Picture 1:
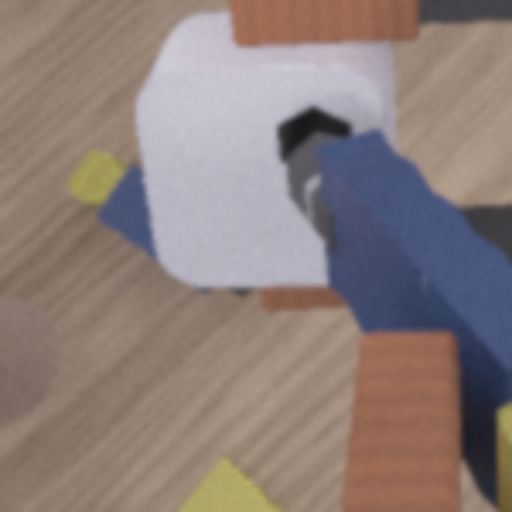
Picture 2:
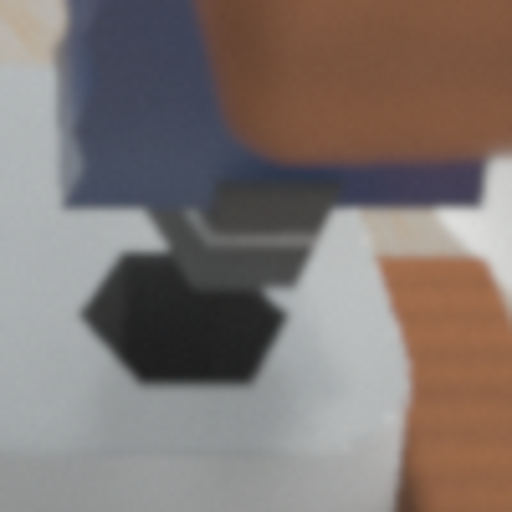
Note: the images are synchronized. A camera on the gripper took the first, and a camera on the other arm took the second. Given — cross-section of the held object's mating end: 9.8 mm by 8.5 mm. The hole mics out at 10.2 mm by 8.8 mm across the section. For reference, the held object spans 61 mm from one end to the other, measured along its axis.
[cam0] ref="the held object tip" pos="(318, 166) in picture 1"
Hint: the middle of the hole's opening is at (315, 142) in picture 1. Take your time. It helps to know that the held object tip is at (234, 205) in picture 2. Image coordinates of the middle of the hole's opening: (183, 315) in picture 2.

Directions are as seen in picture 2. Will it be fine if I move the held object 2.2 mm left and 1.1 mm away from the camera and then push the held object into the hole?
Not yet. Tilt the held object's back end 5.2° left and 29.8° away from the camera, pivoting on its leading end. Then make that move, and push it straight in.
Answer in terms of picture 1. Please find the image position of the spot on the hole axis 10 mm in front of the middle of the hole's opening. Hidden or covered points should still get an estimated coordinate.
(305, 188)
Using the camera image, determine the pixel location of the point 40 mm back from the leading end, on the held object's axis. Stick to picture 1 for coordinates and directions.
(493, 373)
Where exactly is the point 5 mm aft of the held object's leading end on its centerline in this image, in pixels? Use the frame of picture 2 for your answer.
(248, 166)
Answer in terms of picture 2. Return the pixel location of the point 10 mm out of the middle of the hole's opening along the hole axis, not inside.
(193, 157)
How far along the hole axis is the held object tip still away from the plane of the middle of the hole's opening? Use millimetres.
8.3 mm
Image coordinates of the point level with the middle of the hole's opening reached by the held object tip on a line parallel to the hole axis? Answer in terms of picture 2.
(225, 336)
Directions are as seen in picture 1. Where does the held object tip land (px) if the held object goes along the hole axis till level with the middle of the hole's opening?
(326, 129)
